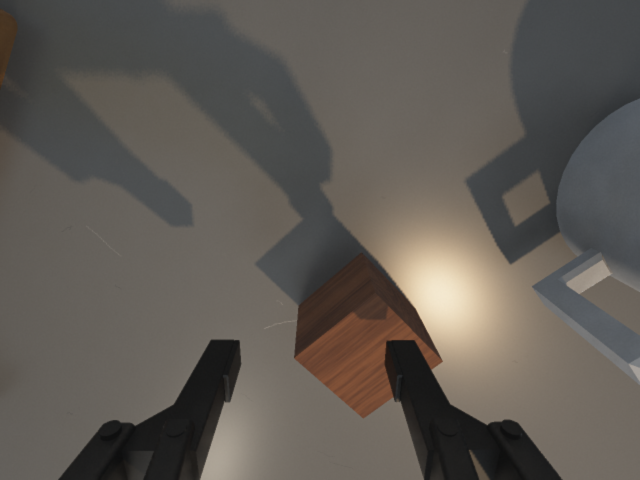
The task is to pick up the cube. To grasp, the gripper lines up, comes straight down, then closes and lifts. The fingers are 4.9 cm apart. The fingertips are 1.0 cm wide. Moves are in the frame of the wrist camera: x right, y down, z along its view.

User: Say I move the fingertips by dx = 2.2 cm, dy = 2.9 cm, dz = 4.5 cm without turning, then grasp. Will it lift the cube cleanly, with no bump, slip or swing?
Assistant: No.

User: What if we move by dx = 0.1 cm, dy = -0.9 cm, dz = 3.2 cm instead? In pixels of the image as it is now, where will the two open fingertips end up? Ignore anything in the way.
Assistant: (259, 307) and (374, 308)

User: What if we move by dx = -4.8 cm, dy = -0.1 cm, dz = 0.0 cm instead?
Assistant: (99, 348) and (244, 348)

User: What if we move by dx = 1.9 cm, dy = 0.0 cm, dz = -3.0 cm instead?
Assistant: (290, 388) and (480, 388)

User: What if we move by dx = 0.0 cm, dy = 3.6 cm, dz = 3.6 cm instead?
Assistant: (258, 409) and (370, 409)
